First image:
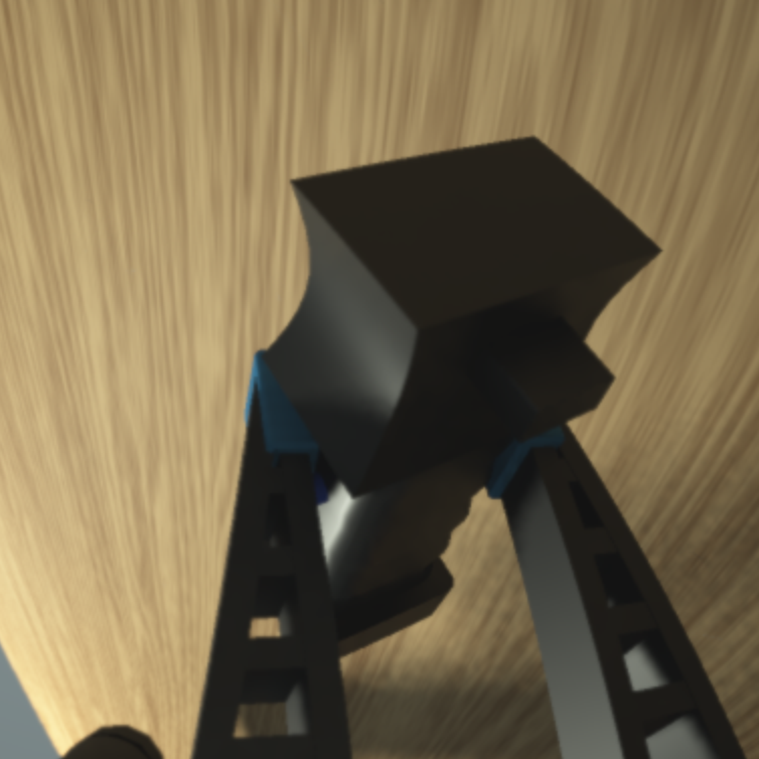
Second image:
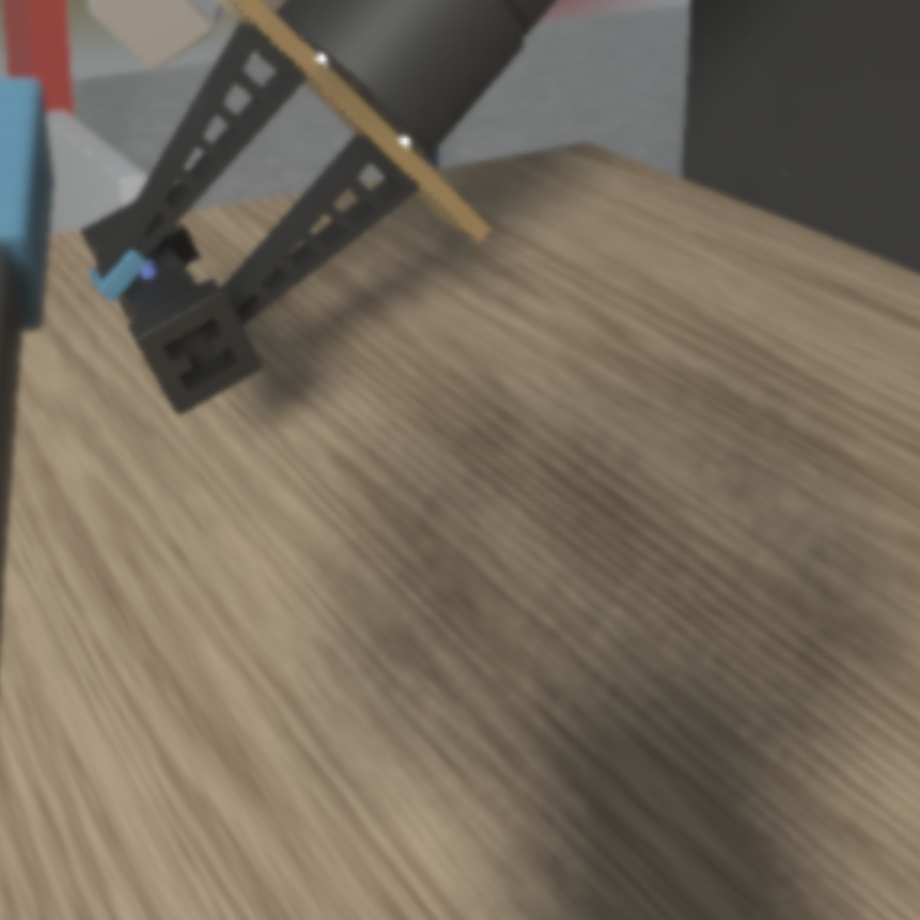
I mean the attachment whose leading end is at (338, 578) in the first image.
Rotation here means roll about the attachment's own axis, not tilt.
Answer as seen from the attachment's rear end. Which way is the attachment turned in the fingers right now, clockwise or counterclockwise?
Counterclockwise
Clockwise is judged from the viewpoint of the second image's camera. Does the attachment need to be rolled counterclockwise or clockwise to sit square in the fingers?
Counterclockwise
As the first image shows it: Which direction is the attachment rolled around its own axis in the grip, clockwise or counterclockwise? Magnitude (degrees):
Counterclockwise, 21°
